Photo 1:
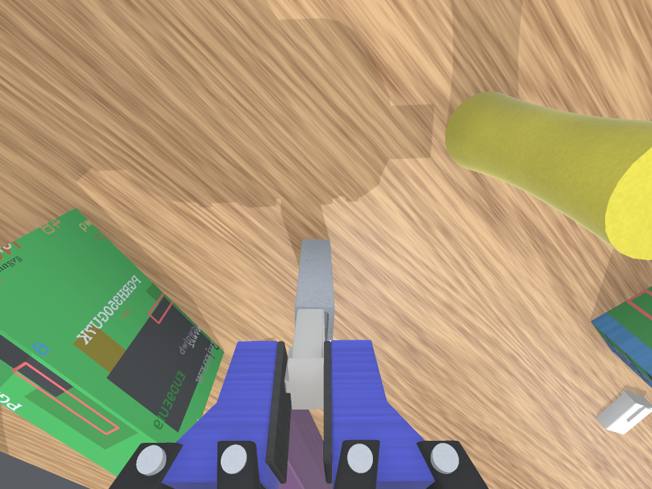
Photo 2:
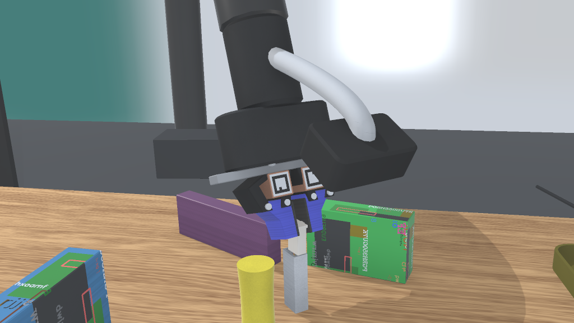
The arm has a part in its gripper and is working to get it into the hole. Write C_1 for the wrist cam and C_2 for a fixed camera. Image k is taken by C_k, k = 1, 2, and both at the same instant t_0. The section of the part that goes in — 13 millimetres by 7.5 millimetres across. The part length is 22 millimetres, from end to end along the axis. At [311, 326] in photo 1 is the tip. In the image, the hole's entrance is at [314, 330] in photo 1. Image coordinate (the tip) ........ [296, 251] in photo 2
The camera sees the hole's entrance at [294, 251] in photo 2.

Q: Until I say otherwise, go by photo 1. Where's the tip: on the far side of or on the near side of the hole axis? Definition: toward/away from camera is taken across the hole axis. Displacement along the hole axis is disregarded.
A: Near side
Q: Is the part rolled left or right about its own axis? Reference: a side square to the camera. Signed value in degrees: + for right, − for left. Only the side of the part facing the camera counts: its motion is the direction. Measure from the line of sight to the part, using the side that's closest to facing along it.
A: -5.5
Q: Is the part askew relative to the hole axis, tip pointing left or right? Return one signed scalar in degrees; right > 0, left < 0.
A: 1.5
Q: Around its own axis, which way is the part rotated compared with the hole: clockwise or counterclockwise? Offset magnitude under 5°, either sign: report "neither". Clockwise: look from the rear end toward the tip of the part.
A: neither
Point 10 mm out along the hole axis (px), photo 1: [313, 355]
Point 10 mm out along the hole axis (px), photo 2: [294, 238]
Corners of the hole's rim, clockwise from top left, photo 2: [285, 249], [294, 246], [304, 253], [294, 256]
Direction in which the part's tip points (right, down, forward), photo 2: [0.00, 0.96, 0.27]
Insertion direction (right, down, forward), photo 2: [0.03, 0.96, 0.28]
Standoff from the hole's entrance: 0.3 mm
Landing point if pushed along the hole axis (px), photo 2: [296, 251]
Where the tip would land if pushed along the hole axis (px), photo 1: [311, 326]
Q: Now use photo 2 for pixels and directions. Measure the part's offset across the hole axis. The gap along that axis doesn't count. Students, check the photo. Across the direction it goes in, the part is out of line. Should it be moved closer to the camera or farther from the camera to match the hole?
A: Farther
